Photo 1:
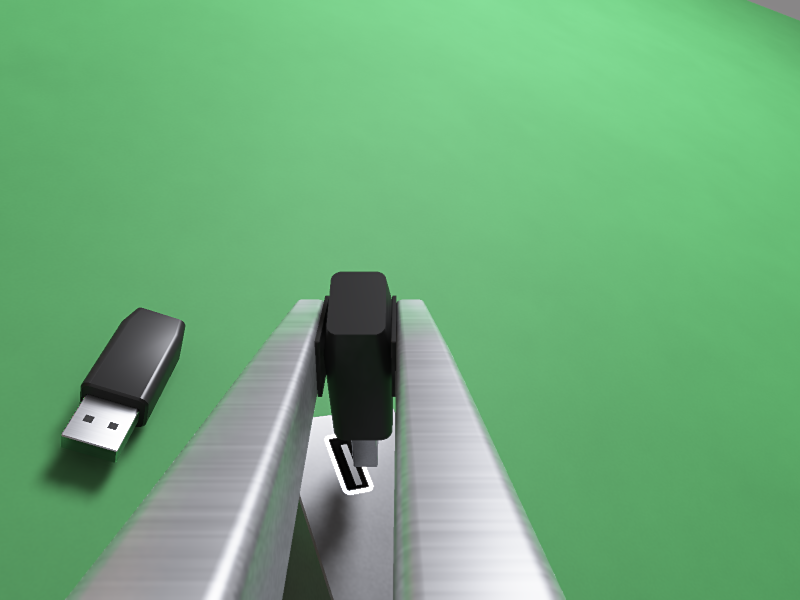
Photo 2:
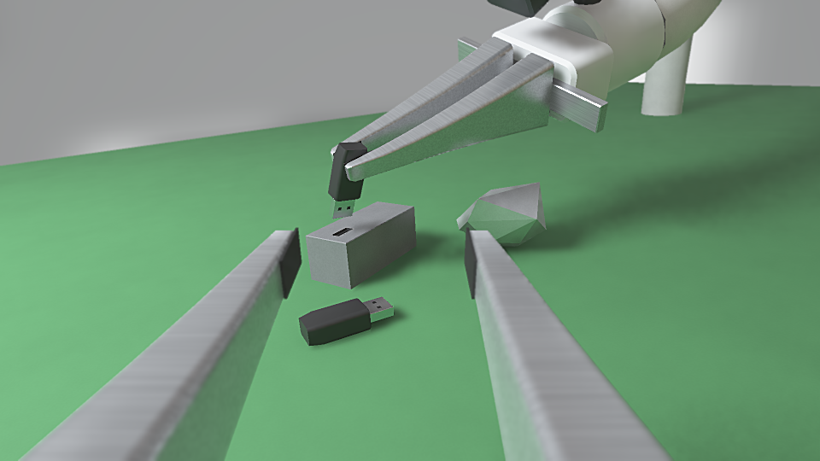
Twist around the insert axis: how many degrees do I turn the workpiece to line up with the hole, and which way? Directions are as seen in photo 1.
21.7°, counterclockwise

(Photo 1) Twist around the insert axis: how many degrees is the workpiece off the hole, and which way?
21.7°, clockwise

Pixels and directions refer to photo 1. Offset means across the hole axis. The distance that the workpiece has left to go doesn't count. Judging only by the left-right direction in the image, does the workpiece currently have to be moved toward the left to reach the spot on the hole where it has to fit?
Yes

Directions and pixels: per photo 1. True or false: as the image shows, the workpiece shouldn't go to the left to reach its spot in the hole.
False

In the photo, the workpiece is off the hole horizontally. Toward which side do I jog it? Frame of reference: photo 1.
The left side

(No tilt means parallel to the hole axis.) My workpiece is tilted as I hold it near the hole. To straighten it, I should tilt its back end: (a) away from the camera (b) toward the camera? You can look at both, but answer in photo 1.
a

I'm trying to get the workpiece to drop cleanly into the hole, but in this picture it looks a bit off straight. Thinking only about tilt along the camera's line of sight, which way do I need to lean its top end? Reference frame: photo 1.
Away from the camera

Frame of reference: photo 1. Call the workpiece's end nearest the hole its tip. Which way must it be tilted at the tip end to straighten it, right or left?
left

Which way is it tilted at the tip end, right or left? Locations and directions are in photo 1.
right
